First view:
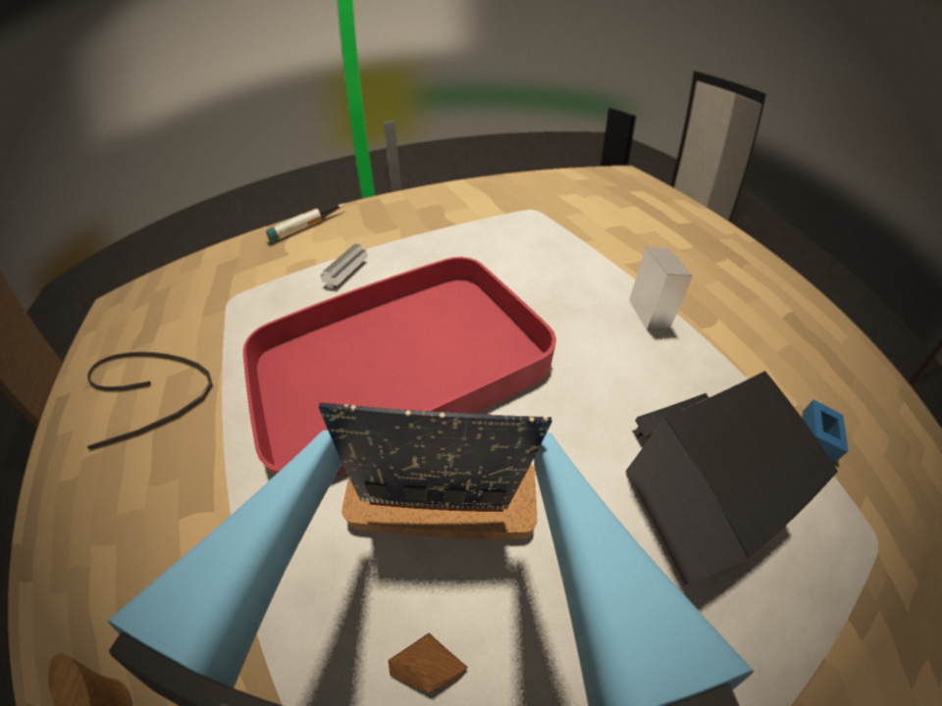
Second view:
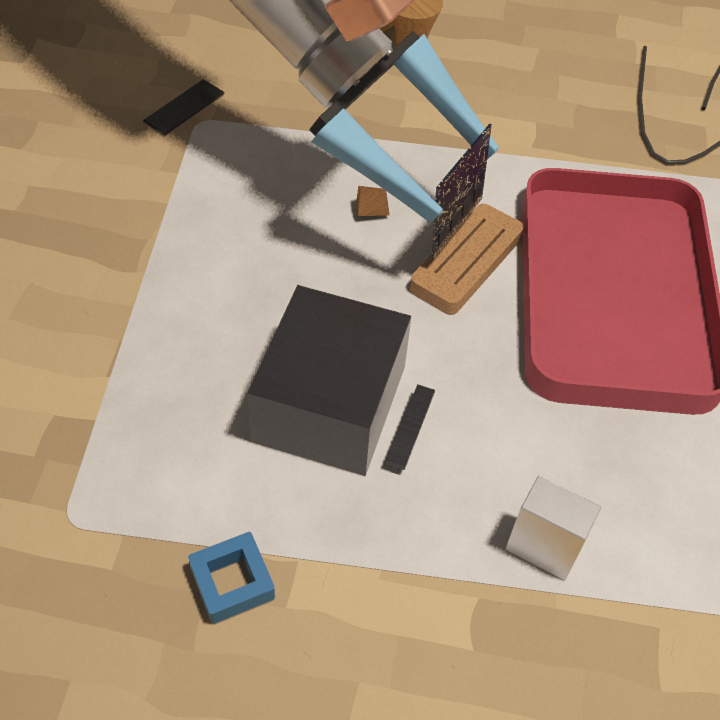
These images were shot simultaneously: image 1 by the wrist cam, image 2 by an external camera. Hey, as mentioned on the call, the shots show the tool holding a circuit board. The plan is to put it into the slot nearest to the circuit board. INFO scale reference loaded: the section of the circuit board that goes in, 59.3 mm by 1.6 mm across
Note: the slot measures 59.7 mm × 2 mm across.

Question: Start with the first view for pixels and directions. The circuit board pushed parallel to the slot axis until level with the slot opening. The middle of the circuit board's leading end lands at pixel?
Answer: (436, 516)
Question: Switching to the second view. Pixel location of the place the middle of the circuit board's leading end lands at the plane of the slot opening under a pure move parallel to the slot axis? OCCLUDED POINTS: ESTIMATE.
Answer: (454, 243)
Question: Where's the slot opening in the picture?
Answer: (460, 245)
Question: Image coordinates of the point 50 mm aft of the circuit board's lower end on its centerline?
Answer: (462, 175)
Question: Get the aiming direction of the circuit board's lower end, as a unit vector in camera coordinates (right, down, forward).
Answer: [0.02, 0.52, 0.86]
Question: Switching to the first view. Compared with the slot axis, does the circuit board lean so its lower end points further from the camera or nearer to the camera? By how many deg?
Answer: Further, 2 degrees
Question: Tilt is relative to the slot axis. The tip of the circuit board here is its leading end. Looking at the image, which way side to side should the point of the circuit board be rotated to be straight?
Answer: Right
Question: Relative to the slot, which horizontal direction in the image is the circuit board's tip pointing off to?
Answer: Left
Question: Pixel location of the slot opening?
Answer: (434, 507)
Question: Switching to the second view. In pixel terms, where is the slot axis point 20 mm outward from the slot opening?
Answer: (464, 223)
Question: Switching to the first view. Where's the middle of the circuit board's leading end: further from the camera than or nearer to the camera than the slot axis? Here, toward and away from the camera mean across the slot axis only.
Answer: Nearer
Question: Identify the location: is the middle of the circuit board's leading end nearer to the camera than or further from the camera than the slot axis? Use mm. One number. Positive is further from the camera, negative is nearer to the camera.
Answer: -4.0
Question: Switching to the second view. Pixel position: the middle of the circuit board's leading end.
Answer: (457, 228)
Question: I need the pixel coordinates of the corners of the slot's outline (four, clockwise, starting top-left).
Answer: (483, 218), (485, 220), (436, 272), (434, 271)
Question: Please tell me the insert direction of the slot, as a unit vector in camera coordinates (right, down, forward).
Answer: [-0.04, 0.58, 0.81]
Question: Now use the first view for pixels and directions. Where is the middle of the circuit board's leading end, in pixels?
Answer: (433, 505)
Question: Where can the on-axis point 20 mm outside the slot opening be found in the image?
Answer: (430, 491)
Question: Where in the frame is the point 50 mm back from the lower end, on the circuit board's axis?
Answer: (433, 447)
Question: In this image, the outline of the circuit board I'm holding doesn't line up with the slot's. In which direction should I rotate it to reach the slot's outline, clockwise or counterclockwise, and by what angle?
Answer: Clockwise, 2°.
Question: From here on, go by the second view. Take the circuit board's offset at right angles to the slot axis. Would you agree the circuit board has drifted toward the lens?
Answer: No
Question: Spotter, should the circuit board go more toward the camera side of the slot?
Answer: Yes
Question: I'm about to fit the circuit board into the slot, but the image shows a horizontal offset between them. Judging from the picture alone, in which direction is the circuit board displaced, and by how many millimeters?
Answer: Left, 4.0 mm.
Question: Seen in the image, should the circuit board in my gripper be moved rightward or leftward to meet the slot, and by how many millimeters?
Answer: Rightward, 4.0 mm
